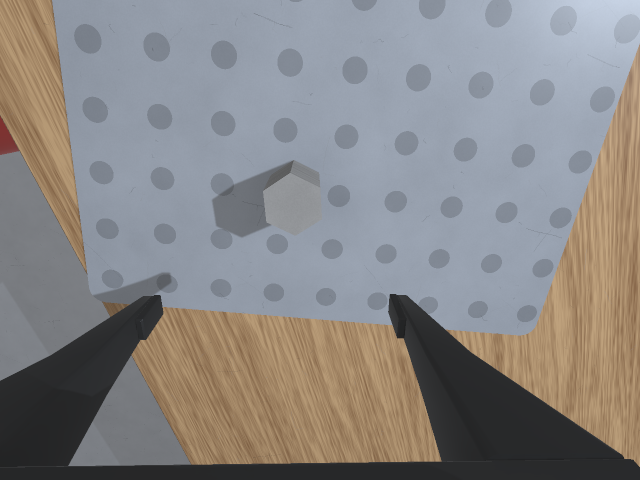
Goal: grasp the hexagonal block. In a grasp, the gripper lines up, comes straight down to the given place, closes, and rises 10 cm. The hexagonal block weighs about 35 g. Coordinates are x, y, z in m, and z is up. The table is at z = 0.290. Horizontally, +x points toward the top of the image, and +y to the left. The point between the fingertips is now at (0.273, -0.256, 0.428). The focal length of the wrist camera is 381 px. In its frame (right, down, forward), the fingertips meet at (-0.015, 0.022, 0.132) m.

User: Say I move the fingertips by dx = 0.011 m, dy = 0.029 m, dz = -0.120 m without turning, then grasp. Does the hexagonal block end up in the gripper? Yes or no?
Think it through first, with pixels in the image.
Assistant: Open fingertips: (183, 188) and (308, 189)
Their height above the table: 0.018 m
Way in: a finger hits the hexagonal block at (311, 193).
Answer: No

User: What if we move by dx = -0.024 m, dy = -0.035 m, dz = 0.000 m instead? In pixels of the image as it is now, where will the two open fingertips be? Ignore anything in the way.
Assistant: (267, 359) and (477, 357)

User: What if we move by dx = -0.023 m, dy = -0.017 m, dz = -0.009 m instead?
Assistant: (223, 343) and (423, 341)

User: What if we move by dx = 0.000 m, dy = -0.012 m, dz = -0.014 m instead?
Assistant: (206, 284) and (411, 283)

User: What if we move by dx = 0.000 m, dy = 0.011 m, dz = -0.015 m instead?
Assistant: (148, 283) and (353, 282)

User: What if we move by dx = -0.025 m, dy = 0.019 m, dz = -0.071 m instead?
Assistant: (181, 276) and (326, 276)

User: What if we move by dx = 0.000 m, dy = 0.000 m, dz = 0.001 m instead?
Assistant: (161, 305) and (389, 304)

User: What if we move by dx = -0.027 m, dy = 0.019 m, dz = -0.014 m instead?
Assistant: (138, 345) and (331, 344)
